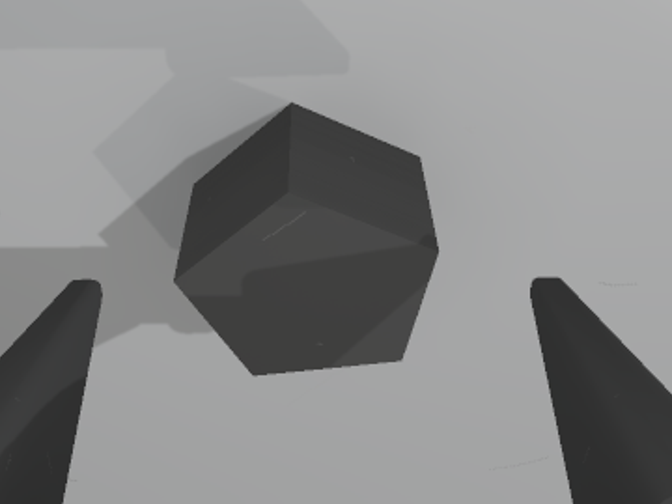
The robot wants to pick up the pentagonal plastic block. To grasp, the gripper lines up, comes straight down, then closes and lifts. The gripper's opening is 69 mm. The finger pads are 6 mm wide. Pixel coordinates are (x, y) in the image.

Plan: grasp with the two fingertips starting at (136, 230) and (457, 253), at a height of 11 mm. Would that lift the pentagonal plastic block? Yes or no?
Yes
